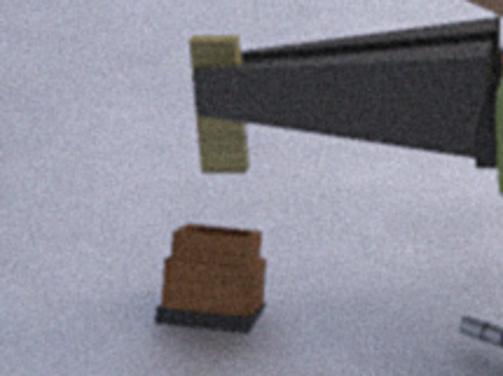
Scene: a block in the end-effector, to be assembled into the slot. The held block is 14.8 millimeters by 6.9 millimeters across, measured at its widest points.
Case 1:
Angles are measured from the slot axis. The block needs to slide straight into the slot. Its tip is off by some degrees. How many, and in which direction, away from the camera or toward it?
12 degrees, away from the camera.

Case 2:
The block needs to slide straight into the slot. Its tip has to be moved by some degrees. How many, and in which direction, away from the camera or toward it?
12 degrees, toward the camera.

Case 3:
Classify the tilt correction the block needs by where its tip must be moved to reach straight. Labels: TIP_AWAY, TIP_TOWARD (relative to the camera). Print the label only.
TIP_TOWARD

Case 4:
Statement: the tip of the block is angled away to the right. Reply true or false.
true

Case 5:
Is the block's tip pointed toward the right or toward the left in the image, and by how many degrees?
Toward the right, 8°
